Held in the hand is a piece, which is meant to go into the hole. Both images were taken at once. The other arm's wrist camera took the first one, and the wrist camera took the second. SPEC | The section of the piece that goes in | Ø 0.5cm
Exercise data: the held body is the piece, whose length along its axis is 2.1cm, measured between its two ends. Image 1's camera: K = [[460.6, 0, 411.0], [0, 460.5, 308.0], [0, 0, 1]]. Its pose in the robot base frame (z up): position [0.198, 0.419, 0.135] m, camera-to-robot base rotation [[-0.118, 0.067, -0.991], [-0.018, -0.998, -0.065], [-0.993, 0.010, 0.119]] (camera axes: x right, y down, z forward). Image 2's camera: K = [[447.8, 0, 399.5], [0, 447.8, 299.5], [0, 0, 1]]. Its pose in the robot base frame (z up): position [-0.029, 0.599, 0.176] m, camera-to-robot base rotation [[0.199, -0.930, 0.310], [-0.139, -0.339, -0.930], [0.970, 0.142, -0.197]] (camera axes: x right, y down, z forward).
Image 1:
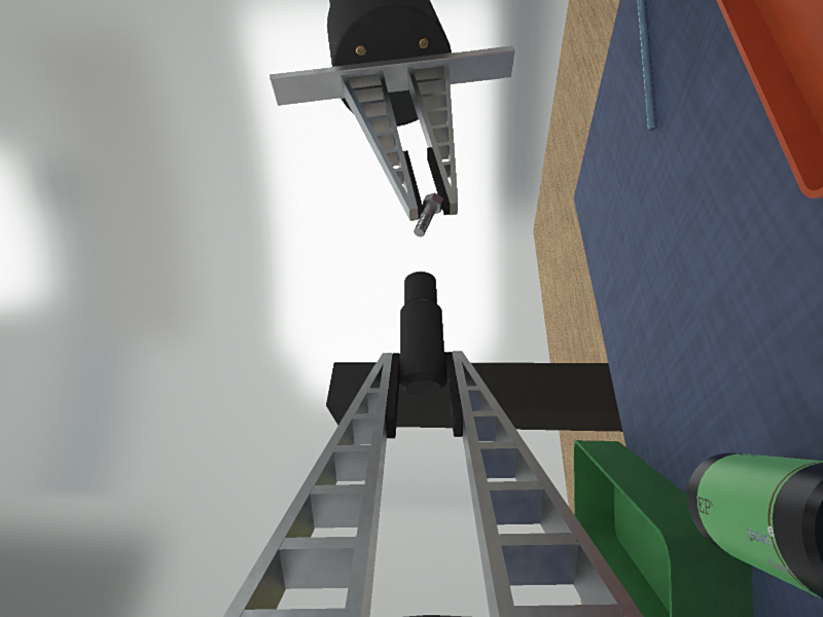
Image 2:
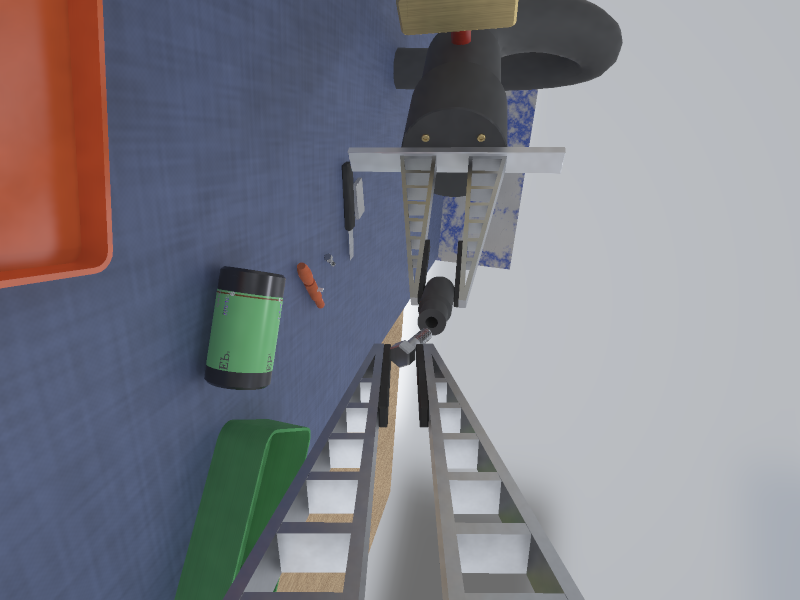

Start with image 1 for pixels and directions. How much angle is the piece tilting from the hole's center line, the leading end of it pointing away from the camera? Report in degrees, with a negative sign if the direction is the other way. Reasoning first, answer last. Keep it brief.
Leading end at (418, 233)
20 mm back along its center line: (434, 201)
If it were straight, that would be at (417, 199)
The difference has a component of 0.6 px away from the camera
At about 1.83 px/mm, that's 0.6 / 1.83 = 0.3 mm
Its back end leans asin(0.3 / 20) = 1° that way, so its leading end points towards the camera
Answer: -1

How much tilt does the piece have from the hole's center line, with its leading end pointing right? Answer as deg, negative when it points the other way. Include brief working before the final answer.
Leading end at (418, 233)
20 mm back along its center line: (434, 201)
If it were straight, that would be at (417, 199)
The difference has a component of 16.4 px right
At about 2.37 px/mm, that's 16.4 / 2.37 = 6.9 mm
Its back end leans asin(6.9 / 20) = 20° that way, so its leading end points left
Answer: -20

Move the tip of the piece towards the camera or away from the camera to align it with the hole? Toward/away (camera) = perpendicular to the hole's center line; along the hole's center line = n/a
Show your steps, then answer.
Image 1: leading end at (418, 233), hole at (420, 281)
Image 2: leading end at (426, 333), hole at (431, 322)
Let g be the gap along the axis, d the offset away from image 1's camera, and s the offset to the right in image 1
s ≈ 0.0 mm
In image 1 it looks 19.4 mm out along the axis: 0.77 g - 0.63 d = 19.4
In image 2 it looks 4.6 mm out along the axis: 0.4 g + 0.9 d + 0.19 s = 4.6
Solving: g = 21.5 mm, d = -4.5 mm
Answer: away
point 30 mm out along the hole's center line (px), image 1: (418, 225)
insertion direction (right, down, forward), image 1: [0.01, 0.81, -0.59]
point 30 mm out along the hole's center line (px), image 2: (423, 354)
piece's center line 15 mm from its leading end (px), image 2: (407, 349)
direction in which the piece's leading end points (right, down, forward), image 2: [0.49, -0.32, 0.81]
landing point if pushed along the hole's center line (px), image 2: (431, 312)
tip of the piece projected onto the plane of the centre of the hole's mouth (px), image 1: (420, 274)
